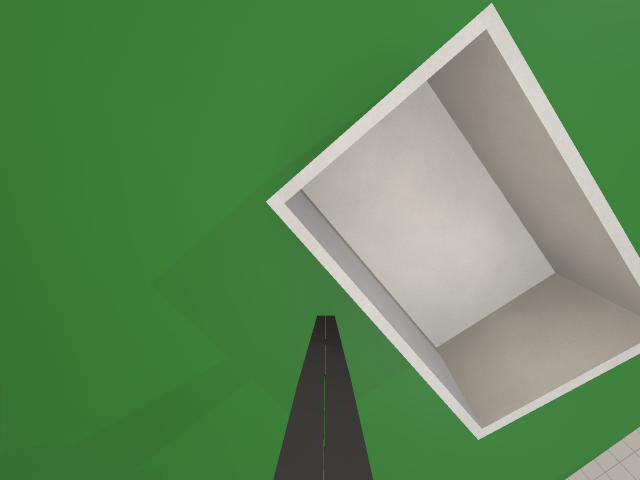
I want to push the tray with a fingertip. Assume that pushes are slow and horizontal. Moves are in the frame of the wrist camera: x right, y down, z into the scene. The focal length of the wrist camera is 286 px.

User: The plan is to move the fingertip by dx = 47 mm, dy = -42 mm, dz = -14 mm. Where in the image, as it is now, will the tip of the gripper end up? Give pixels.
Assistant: (426, 239)

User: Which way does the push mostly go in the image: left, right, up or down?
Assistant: right

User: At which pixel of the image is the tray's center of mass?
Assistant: (445, 241)

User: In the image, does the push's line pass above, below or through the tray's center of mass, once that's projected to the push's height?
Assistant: Through it

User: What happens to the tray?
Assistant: It slides along with almost no turn.
